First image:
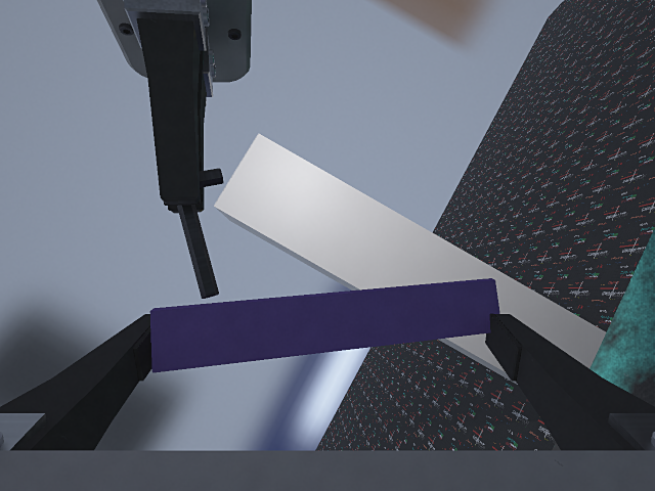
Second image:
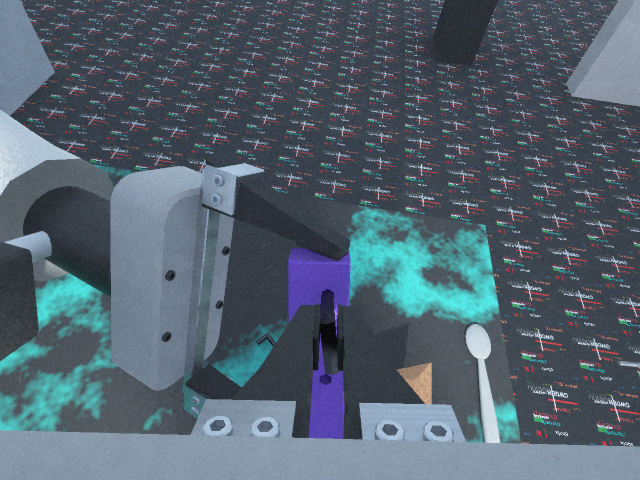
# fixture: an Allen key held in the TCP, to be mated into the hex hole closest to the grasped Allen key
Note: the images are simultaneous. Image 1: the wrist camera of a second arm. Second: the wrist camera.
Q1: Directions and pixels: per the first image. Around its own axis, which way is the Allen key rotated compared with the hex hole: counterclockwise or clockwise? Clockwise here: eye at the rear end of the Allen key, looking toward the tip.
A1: Counterclockwise
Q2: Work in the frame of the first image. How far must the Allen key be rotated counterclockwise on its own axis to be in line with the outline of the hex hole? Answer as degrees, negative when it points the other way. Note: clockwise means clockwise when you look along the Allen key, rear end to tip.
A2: -8
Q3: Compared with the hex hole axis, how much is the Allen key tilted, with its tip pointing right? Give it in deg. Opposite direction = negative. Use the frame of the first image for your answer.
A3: 11
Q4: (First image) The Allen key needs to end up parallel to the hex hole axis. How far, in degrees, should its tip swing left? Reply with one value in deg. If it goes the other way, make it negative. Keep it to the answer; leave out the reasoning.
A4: 11
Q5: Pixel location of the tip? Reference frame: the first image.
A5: (210, 296)
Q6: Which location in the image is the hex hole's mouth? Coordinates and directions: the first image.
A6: (211, 303)
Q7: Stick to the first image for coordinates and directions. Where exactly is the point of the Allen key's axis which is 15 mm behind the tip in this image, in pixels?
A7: (197, 248)
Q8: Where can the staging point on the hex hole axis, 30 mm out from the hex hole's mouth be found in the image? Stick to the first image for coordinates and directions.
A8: (206, 205)
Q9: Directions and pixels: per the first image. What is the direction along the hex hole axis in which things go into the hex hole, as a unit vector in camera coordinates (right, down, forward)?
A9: [0.09, 0.99, -0.12]
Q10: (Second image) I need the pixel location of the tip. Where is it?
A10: (327, 297)
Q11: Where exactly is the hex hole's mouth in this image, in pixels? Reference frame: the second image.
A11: (327, 295)
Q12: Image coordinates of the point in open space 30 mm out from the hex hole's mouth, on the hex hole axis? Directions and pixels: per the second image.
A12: (326, 337)
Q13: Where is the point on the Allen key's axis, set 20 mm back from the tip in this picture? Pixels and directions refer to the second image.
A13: (327, 313)
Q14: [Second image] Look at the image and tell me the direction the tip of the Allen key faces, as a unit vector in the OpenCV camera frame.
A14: [0.02, -0.11, 0.99]
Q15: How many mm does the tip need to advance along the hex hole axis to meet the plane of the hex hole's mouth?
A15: 2.0 mm
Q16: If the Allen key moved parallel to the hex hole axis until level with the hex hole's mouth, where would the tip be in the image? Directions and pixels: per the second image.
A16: (327, 295)
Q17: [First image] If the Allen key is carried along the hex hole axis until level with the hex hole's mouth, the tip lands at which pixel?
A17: (211, 303)
